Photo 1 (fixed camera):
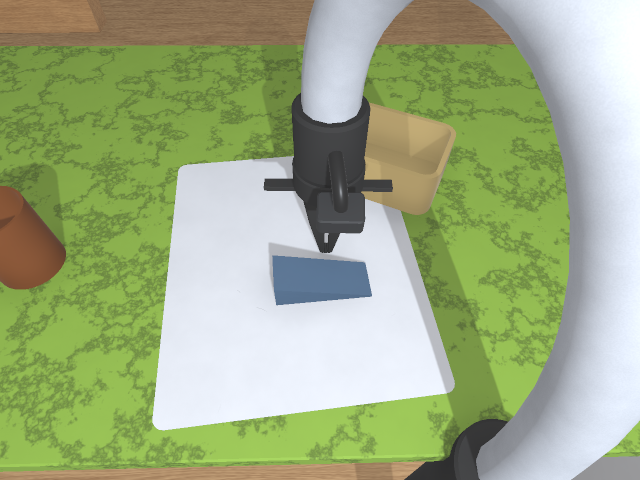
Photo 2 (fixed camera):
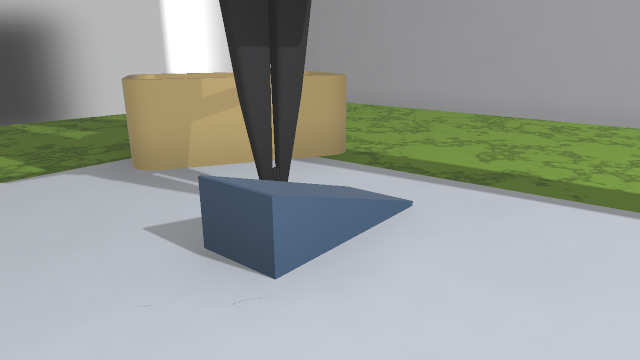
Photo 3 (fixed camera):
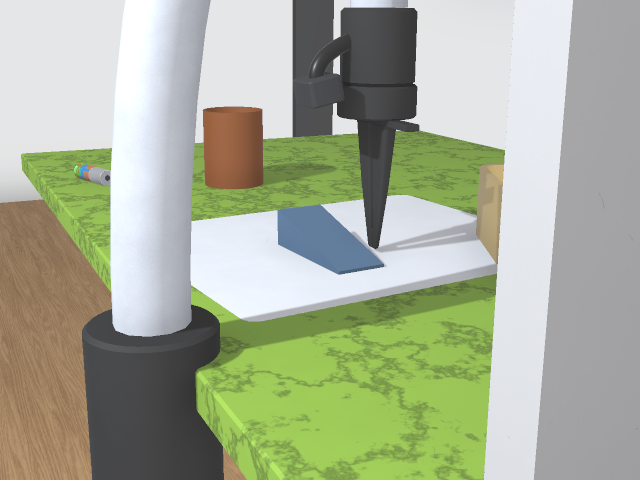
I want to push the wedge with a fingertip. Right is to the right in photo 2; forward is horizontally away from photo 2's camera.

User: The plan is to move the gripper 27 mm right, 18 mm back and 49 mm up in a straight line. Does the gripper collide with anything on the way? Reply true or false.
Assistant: false
